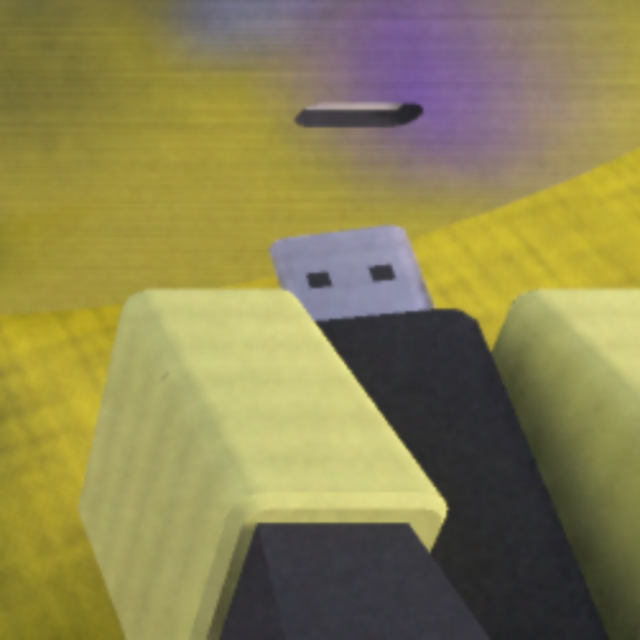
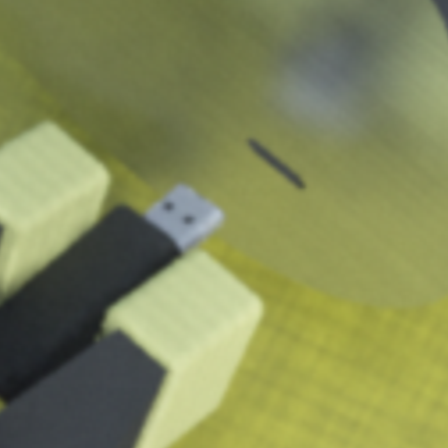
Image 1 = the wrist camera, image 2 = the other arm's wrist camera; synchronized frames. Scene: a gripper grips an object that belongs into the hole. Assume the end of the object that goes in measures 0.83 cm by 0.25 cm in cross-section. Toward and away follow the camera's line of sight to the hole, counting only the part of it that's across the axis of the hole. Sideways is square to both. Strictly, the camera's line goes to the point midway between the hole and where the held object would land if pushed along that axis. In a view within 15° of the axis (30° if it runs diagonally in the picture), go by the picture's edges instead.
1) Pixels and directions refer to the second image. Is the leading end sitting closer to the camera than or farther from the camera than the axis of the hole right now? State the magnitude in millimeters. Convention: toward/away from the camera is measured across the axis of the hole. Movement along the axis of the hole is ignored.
Farther, 3.7 mm
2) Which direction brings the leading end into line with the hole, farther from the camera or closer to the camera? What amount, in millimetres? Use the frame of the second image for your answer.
Closer, 3.7 mm
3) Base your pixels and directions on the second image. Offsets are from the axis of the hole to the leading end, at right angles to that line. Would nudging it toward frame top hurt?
Yes
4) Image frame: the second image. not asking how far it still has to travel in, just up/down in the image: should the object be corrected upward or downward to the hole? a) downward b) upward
a
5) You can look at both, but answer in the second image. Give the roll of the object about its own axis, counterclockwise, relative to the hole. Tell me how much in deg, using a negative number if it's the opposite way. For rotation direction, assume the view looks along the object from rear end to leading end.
25
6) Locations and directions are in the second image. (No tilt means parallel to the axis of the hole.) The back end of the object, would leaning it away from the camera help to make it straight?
No
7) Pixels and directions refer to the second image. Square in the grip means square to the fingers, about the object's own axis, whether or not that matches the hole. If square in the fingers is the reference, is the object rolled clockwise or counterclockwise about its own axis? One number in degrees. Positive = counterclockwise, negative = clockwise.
25
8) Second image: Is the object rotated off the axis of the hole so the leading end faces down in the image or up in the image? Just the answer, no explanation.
Down
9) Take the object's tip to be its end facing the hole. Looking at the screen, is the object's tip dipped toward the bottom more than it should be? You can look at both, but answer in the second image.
Yes
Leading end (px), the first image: (334, 238)
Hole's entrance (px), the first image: (358, 115)
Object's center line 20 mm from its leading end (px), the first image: (446, 564)
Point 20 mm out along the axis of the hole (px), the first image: (495, 399)
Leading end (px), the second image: (203, 202)
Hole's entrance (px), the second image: (276, 163)
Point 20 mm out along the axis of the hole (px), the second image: (154, 282)
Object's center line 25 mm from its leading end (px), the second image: (39, 342)
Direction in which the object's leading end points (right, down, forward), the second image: [0.73, -0.65, 0.19]
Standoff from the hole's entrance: 8.2 mm
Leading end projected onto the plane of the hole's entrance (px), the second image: (251, 155)
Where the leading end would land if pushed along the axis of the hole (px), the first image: (291, 136)
